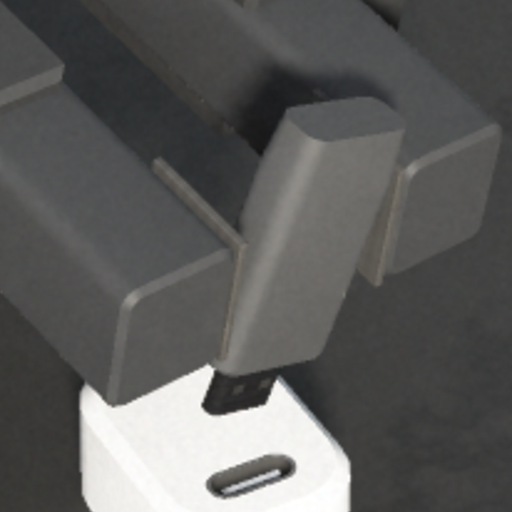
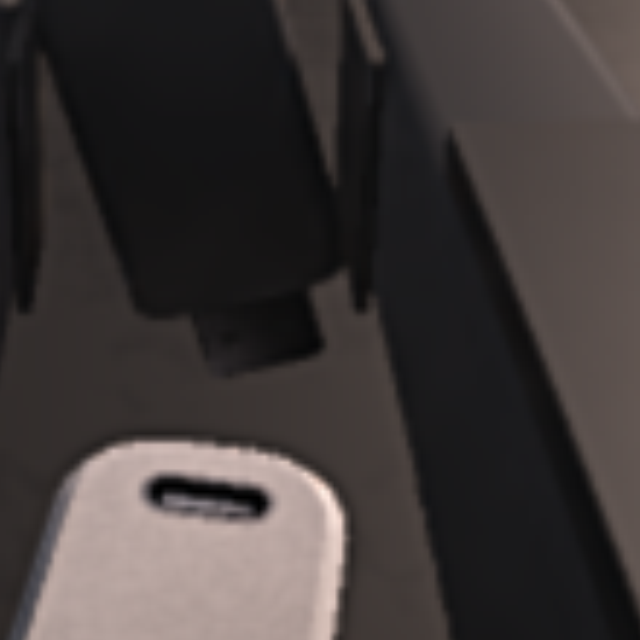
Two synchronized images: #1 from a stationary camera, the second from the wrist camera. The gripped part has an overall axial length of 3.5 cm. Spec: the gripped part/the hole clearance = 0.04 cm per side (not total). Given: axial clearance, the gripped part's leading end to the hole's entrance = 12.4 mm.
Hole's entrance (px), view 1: (251, 476)
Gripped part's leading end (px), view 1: (233, 405)
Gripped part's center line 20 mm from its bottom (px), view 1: (297, 243)
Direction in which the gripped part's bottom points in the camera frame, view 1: [-0.33, 0.84, 0.42]
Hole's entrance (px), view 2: (208, 497)
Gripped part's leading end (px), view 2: (268, 359)
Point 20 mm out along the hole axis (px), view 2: (218, 288)
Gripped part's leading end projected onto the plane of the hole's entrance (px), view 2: (258, 483)
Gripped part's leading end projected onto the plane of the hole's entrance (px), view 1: (232, 499)
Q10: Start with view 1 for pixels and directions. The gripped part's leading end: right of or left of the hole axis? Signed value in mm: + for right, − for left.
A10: -1.9
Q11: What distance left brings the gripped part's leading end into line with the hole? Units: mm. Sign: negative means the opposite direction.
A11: -1.9
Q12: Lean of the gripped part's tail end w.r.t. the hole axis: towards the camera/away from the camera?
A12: Away
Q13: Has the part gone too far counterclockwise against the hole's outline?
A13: Yes
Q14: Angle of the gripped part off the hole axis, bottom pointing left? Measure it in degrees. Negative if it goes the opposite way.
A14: +17.3
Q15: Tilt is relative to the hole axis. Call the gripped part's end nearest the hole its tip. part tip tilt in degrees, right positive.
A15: -17.3
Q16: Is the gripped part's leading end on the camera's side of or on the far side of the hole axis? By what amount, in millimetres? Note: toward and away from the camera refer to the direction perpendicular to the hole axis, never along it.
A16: 3.5 mm to the camera's side
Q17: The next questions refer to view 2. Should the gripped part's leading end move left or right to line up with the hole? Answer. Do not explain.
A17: Left
